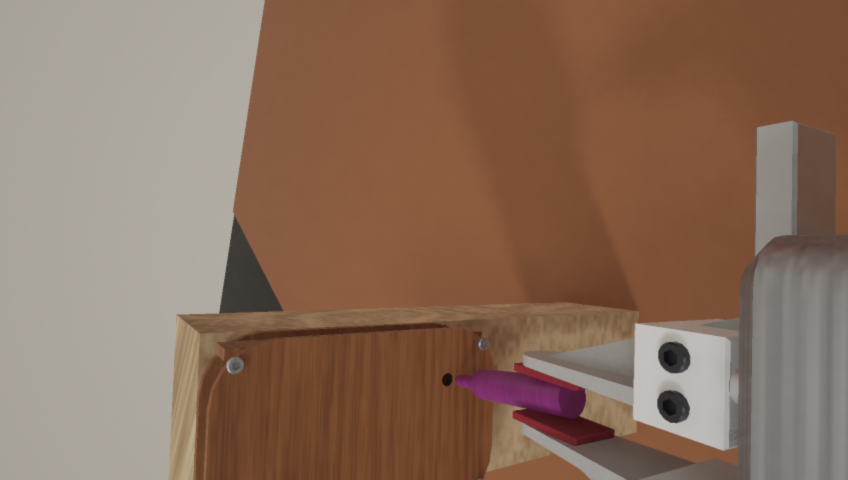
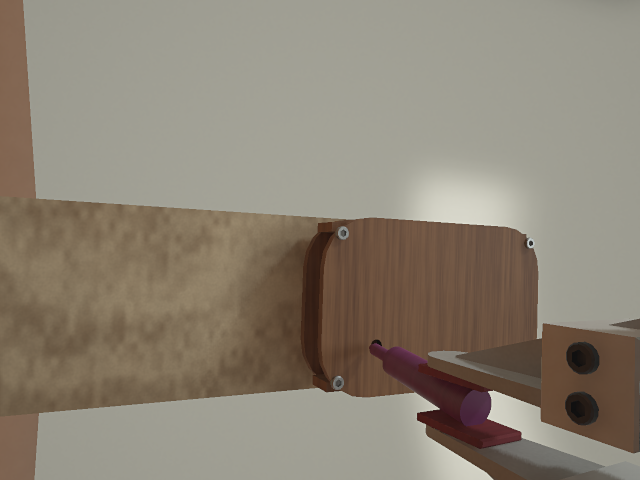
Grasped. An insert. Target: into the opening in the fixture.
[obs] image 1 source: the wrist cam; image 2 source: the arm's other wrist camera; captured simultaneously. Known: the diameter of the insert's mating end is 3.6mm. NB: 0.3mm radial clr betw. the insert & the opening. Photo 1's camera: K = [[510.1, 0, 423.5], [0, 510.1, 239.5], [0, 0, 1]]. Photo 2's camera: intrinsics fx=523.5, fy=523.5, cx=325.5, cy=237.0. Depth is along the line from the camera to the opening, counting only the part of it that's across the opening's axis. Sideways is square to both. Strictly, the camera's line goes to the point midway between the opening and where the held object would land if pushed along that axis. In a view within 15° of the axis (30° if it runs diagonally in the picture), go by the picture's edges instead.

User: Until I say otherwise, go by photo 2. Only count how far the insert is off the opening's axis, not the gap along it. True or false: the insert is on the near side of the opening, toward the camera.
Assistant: True

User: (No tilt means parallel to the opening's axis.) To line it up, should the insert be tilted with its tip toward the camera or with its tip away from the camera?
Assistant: Tilt it 3° with its tip away from the camera.

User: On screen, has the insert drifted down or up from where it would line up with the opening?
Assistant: Down

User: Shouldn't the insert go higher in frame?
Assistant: Yes

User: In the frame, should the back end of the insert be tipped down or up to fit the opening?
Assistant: up

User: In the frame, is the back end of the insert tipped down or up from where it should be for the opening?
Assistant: down

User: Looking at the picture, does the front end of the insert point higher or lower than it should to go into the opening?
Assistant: higher
